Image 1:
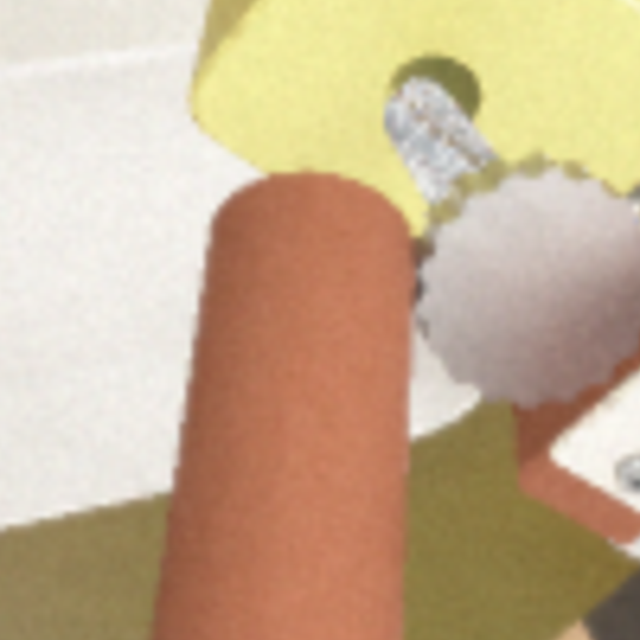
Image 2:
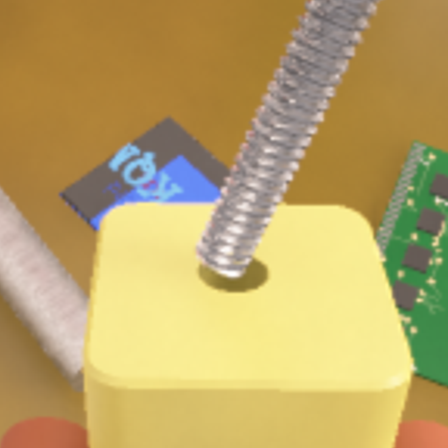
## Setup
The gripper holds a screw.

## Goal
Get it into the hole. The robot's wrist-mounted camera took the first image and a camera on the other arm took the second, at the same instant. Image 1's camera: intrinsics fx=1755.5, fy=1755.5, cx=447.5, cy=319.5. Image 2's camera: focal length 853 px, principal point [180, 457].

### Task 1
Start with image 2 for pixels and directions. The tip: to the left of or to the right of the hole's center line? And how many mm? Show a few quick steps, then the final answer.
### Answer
Tip at [219, 261], hole at [233, 272]
Gap along the axis ≈ 1.1 mm
Pushed straight in, it lands at [218, 271]
Its miss has a component of 15.1 px left
Scale that way ≈ 9.51 px/mm
Offset = 15.1 / 9.51 = 1.6 mm
So: Left, 1.6 mm
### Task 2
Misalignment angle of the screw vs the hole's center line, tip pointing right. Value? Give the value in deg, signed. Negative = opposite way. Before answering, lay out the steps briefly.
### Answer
Tip at [219, 261]
20 mm back along its center line: [307, 76]
If it were straight, that would be at [229, 62]
The difference has a component of 79.9 px right
At about 11.27 px/mm, that's 79.9 / 11.27 = 7.1 mm
Its rear end leans asin(7.1 / 20) = 21° that way, so its tip points left
So: -21
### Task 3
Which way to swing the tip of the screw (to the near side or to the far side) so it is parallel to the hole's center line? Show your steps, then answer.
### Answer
If it were straight, the screw would be seen about 59° from end-on
It's seen about 64° from end-on
Its rear end leans 64 - 59 = 5° to the far side, so its tip points to the near side
So: Far side
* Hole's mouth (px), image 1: [434, 96]
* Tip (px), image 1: [418, 116]
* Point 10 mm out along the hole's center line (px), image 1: [432, 169]
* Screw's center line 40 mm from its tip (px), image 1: [539, 289]
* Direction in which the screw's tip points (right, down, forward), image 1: [-0.19, -0.36, 0.92]
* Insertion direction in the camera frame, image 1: [0.01, -0.63, 0.77]
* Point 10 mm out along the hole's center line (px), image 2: [239, 183]
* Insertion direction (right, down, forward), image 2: [-0.01, 0.72, 0.70]
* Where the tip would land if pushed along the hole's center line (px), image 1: [419, 108]
